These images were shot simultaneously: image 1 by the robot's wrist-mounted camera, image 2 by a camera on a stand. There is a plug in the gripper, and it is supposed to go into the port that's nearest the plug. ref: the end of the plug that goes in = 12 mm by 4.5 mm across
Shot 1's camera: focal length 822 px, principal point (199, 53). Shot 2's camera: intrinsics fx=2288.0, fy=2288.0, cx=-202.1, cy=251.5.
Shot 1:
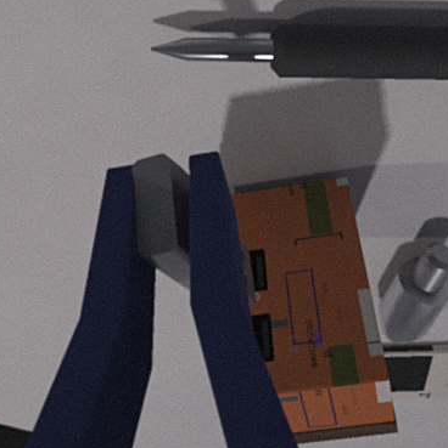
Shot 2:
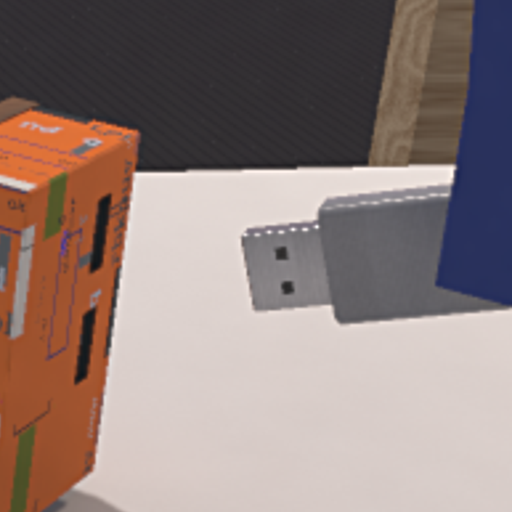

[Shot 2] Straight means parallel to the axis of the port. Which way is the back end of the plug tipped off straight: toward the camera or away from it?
The back end is tipped away from the camera.
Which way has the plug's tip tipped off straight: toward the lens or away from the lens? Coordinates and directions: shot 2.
Toward the lens, by 3°.
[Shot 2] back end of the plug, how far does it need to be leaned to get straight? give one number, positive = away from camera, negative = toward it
-3°
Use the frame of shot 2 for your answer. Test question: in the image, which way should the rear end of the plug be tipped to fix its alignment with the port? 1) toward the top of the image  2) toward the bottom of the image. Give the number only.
2
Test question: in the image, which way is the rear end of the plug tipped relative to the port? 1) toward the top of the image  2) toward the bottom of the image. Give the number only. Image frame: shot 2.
1
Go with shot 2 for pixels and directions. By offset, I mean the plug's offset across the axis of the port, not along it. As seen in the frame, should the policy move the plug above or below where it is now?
Below
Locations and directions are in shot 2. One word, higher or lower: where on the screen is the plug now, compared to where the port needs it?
higher
